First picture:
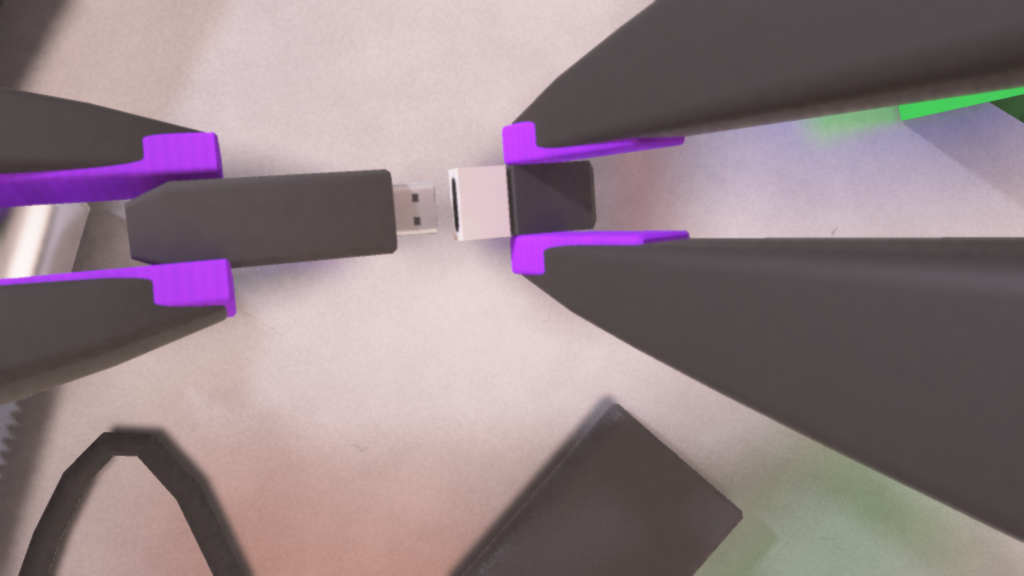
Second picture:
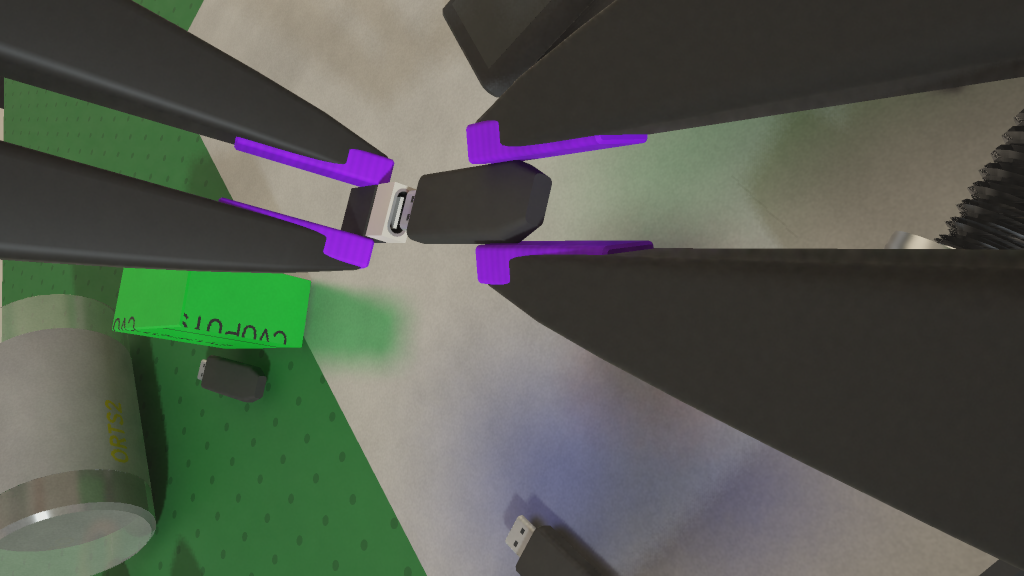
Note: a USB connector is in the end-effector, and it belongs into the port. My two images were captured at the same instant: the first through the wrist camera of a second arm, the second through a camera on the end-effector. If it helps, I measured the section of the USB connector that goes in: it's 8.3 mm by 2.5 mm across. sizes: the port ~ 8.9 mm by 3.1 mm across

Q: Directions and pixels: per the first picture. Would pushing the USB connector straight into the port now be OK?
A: Yes. It's lined up and straight, so push it straight in.
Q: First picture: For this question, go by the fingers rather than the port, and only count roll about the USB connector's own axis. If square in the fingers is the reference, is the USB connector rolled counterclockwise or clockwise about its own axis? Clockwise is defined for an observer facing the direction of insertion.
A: clockwise
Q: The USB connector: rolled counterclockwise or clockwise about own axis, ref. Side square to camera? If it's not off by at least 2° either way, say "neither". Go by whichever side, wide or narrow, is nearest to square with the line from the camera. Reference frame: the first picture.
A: neither
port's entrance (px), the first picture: (455, 204)
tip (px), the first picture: (434, 208)
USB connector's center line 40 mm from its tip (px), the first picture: (164, 228)
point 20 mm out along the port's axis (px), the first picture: (329, 214)
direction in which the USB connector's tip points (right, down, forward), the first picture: [0.95, -0.10, 0.31]
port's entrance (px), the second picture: (400, 212)
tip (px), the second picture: (408, 210)
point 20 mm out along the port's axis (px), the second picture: (448, 208)
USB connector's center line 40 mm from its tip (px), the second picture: (521, 201)
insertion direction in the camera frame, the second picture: [-0.56, -0.04, 0.83]
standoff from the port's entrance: 0.34 cm
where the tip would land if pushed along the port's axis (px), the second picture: (400, 211)
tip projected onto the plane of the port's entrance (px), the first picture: (455, 206)
